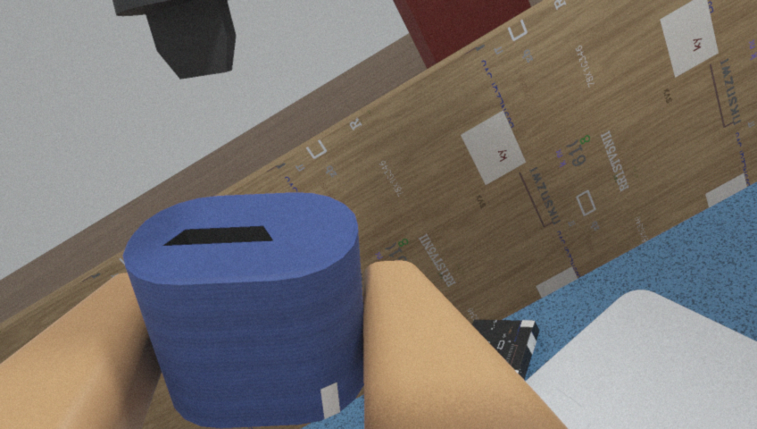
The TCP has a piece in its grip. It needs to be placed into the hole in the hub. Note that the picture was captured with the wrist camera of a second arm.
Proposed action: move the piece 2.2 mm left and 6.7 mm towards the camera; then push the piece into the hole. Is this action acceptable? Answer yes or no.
No. Tilt the piece's tail end 4° right and 13° towards the camera, pivoting on its tip. Turn it 32° counterclockwise, as seen from its tail end. Then make that move, and push it straight in.
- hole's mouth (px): [221, 235]
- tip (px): [208, 74]
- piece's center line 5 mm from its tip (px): [194, 26]
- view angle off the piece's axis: 88°
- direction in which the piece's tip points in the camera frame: [0.18, 0.92, 0.34]
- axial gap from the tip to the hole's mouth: 16.0 mm
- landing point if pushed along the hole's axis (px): [234, 203]
